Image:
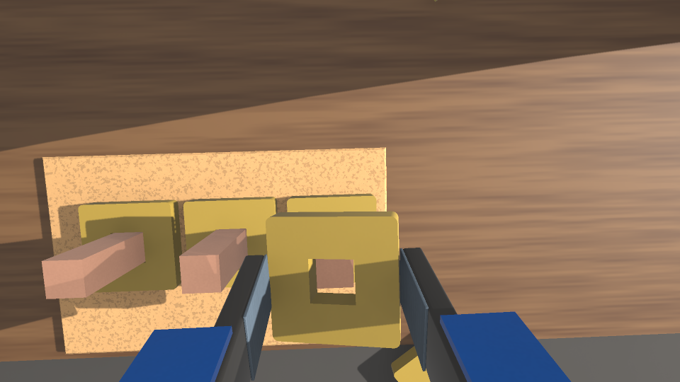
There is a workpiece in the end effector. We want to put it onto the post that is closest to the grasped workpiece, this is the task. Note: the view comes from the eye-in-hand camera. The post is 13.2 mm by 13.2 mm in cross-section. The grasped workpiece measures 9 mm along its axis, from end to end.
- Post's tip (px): [334, 269]
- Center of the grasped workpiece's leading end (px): [337, 272]
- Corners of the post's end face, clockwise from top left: [314, 251], [353, 250], [353, 287], [315, 288]
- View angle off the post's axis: 18°
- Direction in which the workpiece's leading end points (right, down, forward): [0.18, -0.12, 0.98]
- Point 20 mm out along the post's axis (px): [335, 291]
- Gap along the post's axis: 7.0 mm
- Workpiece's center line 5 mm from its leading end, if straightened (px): [337, 277]
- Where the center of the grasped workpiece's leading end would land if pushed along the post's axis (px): [336, 265]
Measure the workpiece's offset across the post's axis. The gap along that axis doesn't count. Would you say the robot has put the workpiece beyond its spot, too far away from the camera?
No
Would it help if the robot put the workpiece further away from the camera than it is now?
Yes
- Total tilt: 12°
